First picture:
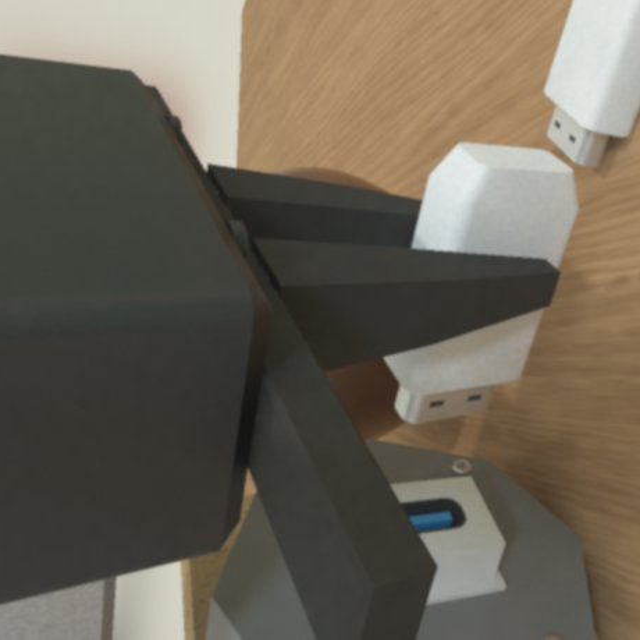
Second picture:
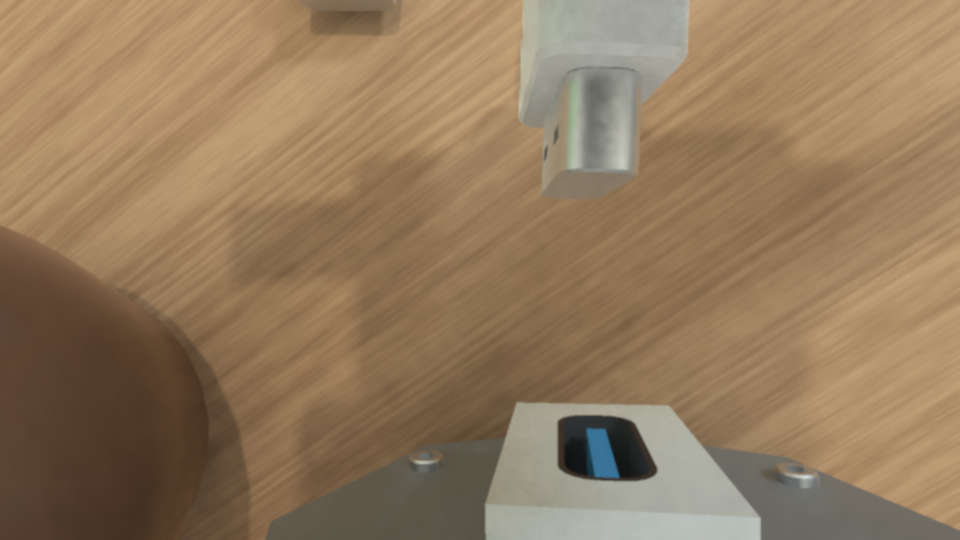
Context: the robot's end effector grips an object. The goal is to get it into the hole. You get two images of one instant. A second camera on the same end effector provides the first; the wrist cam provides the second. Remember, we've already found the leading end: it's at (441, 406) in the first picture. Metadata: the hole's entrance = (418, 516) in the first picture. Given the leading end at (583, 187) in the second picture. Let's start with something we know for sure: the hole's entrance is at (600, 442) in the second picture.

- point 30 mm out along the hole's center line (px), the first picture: (451, 392)
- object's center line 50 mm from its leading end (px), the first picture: (516, 158)
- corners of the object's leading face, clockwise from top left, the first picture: (390, 401), (473, 388), (491, 411), (406, 426)
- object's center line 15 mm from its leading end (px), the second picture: (589, 39)
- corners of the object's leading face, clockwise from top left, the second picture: (562, 170), (645, 173), (597, 200), (538, 198)
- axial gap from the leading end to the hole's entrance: 26 mm
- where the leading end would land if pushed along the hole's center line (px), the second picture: (587, 443)
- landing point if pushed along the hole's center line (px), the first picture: (414, 512)
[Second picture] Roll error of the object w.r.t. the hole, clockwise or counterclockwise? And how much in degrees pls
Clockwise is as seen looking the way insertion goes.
counterclockwise, 8°
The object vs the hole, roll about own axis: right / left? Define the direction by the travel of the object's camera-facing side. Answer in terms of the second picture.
right
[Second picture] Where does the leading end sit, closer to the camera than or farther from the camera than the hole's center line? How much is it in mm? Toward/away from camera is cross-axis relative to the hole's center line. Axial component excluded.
closer, 1 mm
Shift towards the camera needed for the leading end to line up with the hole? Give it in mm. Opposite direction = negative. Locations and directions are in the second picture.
-1
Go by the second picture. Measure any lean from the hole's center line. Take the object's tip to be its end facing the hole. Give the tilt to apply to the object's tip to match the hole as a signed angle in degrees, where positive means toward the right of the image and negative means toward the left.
+3°
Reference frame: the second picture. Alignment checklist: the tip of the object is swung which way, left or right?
left
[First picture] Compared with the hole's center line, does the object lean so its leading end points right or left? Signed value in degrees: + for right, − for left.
-2
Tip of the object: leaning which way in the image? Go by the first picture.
Left
